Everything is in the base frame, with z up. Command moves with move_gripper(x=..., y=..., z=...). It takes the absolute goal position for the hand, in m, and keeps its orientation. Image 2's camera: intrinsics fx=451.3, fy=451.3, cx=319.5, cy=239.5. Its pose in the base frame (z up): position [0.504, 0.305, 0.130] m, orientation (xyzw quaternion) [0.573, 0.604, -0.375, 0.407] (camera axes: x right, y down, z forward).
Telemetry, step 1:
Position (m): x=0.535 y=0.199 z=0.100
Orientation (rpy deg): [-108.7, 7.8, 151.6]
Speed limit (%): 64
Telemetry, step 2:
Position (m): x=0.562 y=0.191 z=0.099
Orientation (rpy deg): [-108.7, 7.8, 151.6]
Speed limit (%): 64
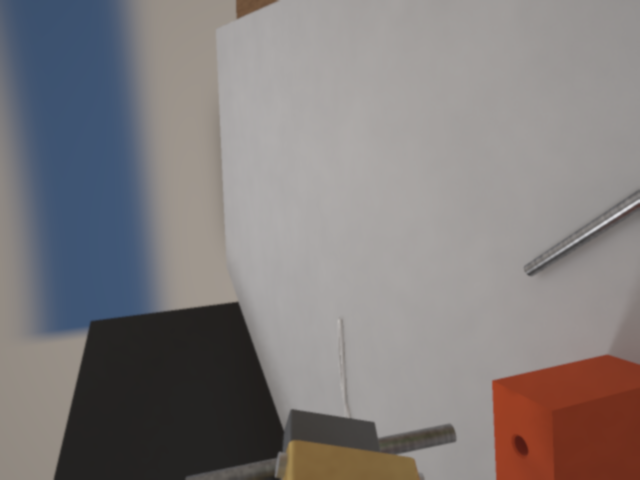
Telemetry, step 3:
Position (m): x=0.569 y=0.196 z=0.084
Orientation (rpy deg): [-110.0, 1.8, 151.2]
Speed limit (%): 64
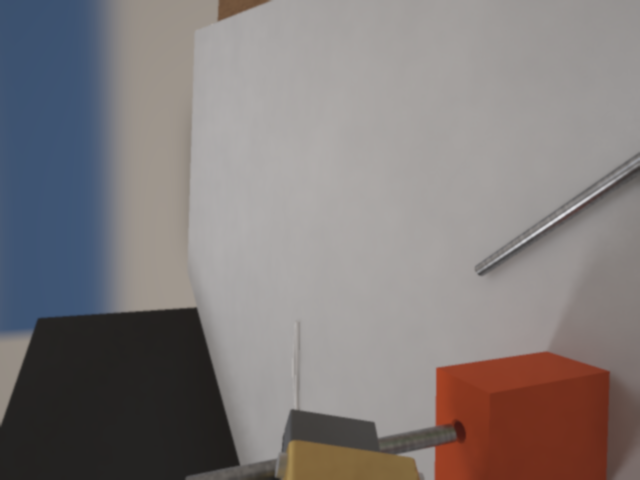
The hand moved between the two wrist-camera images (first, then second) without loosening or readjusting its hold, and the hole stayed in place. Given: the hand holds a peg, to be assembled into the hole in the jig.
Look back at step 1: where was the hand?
x=0.535 y=0.199 z=0.100
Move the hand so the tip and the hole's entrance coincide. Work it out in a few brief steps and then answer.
Now at x=0.569 y=0.196 z=0.084
Move by x=0.000 y=0.000 z=-0.002
x: 0.569 + 0.000 = 0.569
y: 0.196 + 0.000 = 0.196
z: 0.084 - 0.002 = 0.082
=> move_gripper(x=0.569, y=0.196, z=0.082)
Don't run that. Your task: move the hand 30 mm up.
move_gripper(x=0.569, y=0.196, z=0.114)
